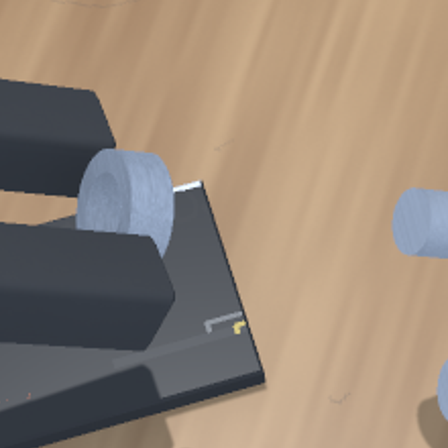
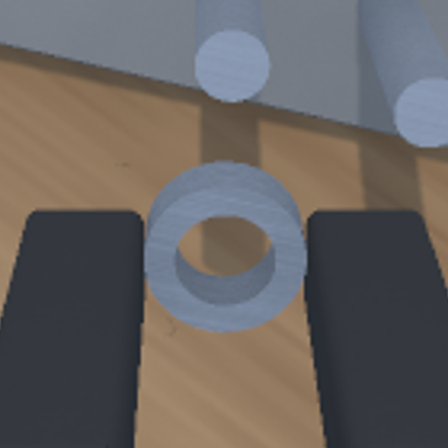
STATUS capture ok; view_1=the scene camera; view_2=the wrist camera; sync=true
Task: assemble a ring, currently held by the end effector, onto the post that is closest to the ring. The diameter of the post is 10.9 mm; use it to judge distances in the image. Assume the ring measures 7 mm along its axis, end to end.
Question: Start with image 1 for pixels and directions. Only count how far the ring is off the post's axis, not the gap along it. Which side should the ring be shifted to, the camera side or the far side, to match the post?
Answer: The camera side, 5.1 mm.

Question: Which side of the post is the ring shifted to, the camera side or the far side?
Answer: The far side, 5.1 mm.

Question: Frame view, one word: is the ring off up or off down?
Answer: down
